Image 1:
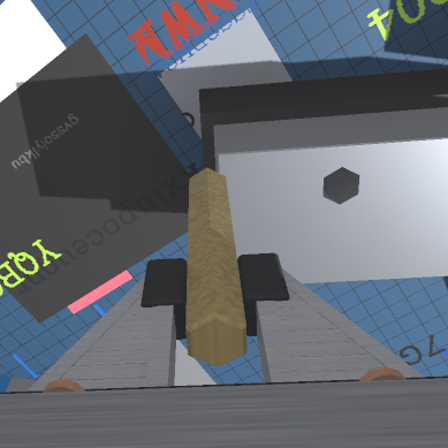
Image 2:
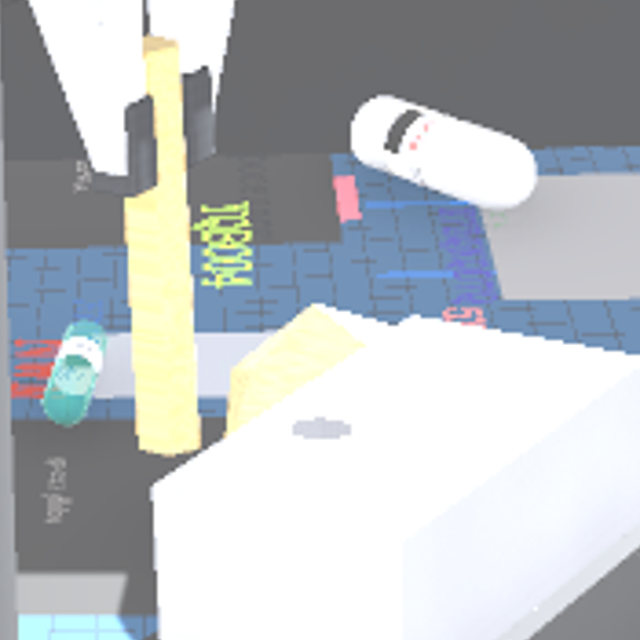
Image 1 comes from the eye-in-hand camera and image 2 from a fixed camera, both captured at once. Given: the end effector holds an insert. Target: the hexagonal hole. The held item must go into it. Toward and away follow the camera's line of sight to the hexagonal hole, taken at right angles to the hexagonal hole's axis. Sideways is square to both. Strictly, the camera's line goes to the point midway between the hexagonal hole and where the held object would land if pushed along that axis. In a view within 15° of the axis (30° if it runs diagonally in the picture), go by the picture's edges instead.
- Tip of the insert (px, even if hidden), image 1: [207, 186]
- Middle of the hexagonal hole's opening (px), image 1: [341, 186]
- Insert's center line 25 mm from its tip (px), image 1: [210, 225]
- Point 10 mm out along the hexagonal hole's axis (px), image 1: [349, 199]
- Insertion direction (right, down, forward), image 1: [0.04, -0.47, 0.88]
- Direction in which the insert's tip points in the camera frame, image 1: [0.05, -0.47, 0.88]
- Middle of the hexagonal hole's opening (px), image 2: [320, 429]
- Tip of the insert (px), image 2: [169, 444]
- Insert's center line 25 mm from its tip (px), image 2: [161, 302]
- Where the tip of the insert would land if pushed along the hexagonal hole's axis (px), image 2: [172, 497]
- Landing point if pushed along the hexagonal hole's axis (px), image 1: [207, 174]

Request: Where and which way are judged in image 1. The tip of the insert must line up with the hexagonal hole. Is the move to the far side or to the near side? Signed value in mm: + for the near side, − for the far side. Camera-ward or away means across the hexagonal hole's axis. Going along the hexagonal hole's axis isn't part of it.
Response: -18.3

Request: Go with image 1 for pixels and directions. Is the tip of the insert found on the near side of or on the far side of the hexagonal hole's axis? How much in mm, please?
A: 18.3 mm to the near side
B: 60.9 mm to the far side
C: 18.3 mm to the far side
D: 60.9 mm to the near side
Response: A

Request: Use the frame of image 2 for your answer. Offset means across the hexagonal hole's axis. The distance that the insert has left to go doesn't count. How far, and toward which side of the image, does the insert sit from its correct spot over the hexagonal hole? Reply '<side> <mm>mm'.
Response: left 25.0mm

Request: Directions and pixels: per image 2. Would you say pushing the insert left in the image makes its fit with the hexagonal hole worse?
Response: Yes
